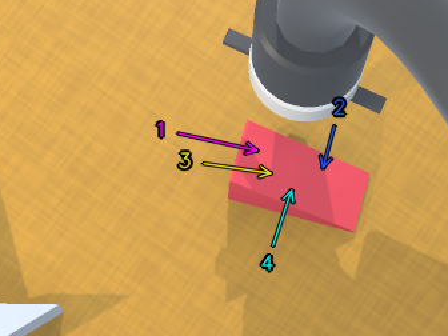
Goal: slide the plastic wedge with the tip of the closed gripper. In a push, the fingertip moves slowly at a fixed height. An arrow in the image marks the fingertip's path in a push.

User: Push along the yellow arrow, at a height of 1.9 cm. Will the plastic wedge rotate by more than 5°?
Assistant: No
